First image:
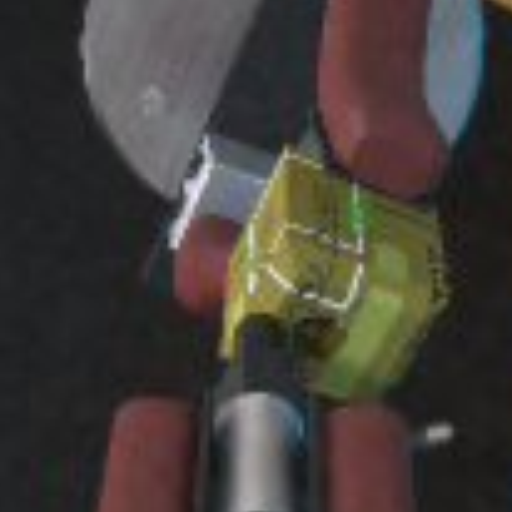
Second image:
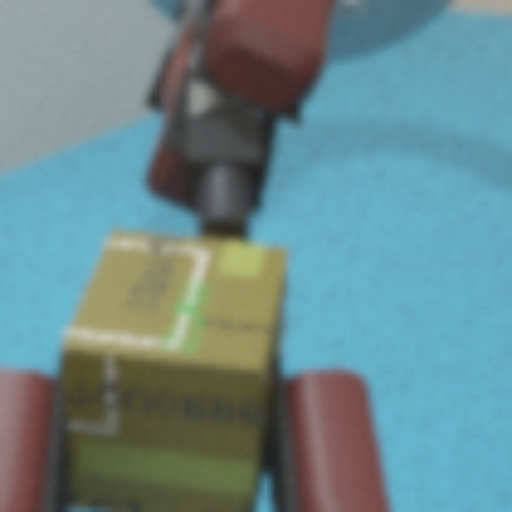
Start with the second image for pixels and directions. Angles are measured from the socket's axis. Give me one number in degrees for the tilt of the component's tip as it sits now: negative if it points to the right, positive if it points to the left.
-9°
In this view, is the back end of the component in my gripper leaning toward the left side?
Yes
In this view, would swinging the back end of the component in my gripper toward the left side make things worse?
Yes
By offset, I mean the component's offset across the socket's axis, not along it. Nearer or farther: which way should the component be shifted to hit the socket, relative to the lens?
Farther
